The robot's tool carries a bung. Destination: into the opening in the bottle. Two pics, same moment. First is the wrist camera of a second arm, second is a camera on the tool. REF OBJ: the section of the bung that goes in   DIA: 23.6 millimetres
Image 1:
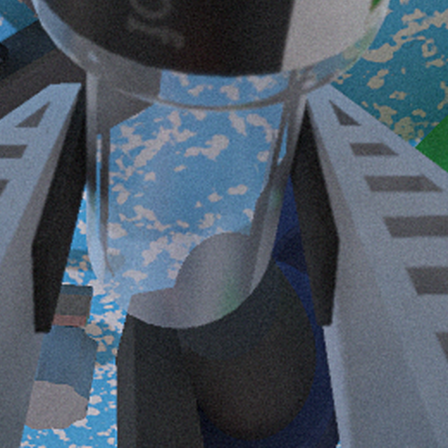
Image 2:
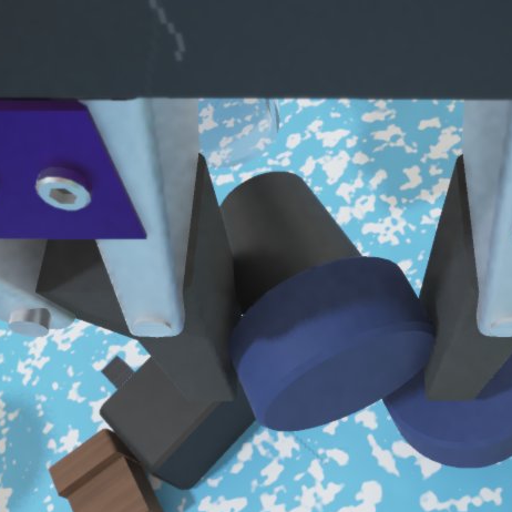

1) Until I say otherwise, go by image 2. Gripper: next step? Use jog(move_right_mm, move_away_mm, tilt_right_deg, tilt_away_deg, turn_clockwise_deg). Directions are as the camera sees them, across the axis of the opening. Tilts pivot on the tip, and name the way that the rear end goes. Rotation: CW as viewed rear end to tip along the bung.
jog(-8.9, 1.1, -18, 2, 0)
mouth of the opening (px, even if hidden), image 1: (182, 218)
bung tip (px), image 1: (225, 291)
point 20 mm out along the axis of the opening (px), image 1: (173, 294)
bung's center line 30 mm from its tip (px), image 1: (257, 363)
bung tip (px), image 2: (263, 207)
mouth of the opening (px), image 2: (212, 122)
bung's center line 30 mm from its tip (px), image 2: (328, 337)
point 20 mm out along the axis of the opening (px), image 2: (215, 201)
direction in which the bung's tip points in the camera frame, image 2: [-0.42, -0.82, 0.39]
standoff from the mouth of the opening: 22.4 mm
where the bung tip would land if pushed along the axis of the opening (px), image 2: (256, 118)
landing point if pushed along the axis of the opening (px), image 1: (240, 207)

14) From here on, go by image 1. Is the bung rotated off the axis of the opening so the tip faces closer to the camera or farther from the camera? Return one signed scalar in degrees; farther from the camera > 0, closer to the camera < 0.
-7

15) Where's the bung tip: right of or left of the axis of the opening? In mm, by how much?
right, 8.4 mm
